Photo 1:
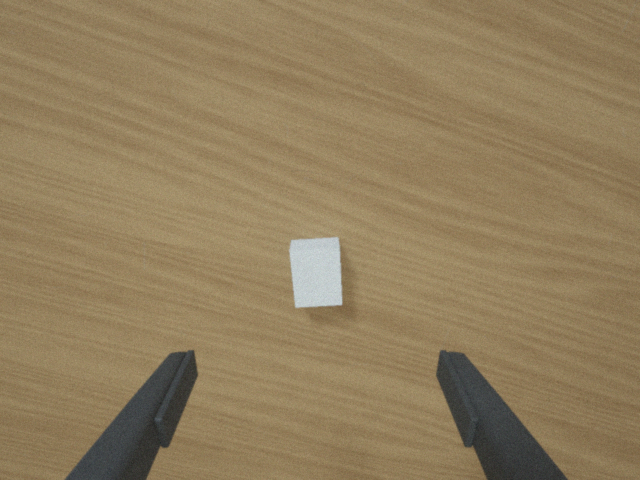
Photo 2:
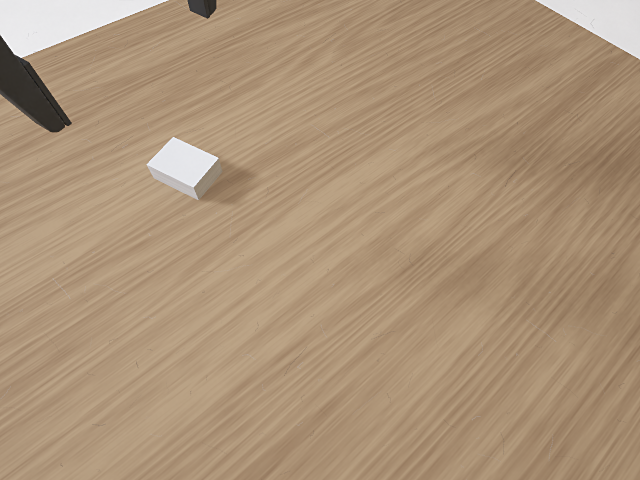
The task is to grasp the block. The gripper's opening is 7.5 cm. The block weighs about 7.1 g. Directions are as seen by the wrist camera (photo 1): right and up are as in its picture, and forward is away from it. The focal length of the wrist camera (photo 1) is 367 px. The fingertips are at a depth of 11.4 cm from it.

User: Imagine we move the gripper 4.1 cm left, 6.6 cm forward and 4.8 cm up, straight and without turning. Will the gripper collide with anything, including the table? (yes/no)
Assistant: yes

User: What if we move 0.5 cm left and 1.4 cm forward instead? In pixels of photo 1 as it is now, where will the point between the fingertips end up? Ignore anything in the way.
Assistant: (304, 348)

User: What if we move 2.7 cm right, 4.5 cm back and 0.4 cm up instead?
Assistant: (458, 418)
